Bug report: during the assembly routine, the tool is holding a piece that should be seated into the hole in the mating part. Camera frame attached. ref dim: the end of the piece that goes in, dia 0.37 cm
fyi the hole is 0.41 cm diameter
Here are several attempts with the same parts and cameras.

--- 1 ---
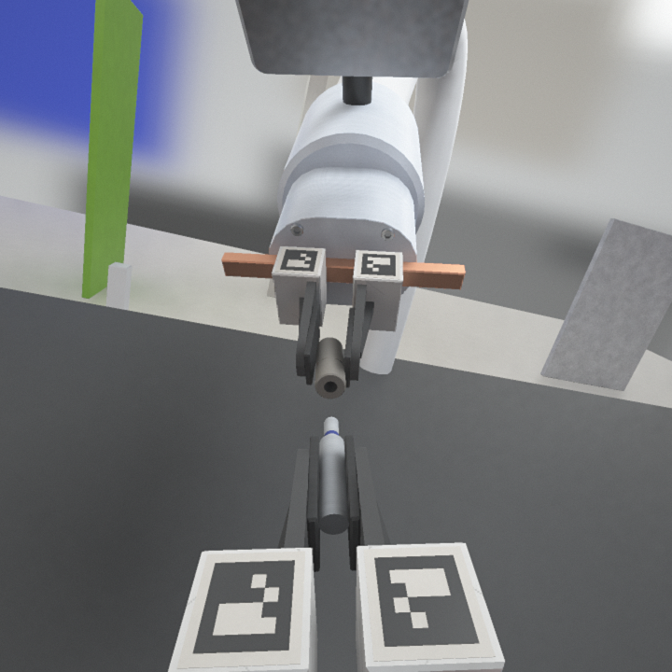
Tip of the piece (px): (331, 422)

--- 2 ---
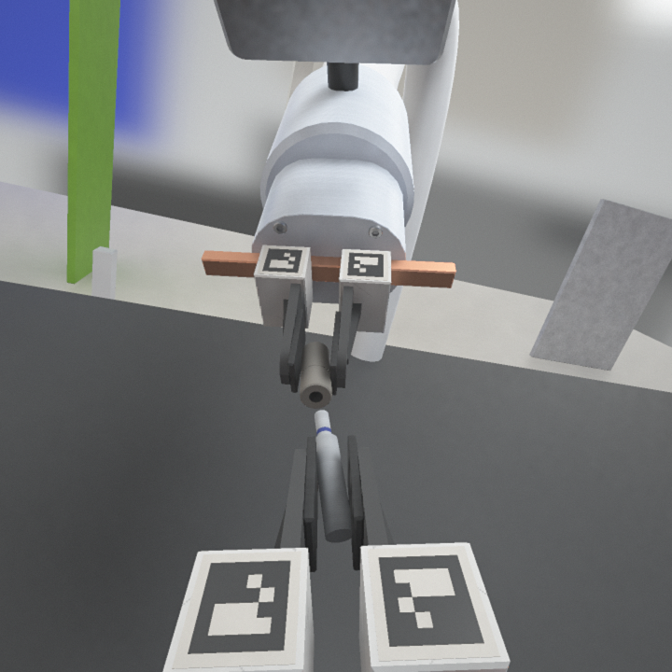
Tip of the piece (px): (321, 414)

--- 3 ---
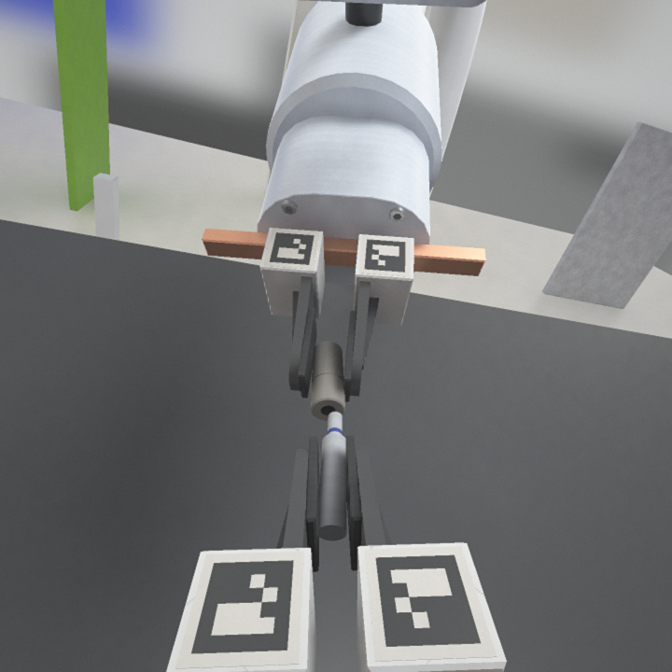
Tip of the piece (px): (335, 416)
